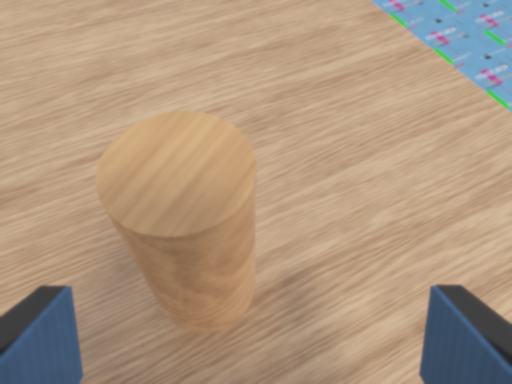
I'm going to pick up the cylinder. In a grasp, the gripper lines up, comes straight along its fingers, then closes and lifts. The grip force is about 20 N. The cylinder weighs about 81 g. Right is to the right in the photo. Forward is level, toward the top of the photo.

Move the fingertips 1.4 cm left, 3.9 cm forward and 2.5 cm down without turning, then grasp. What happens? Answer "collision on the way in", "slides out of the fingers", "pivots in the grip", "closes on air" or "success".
success

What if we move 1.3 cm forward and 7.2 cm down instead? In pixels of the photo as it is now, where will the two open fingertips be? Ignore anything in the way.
[154, 349] and [348, 349]

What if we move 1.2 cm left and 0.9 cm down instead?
[41, 342] and [361, 341]
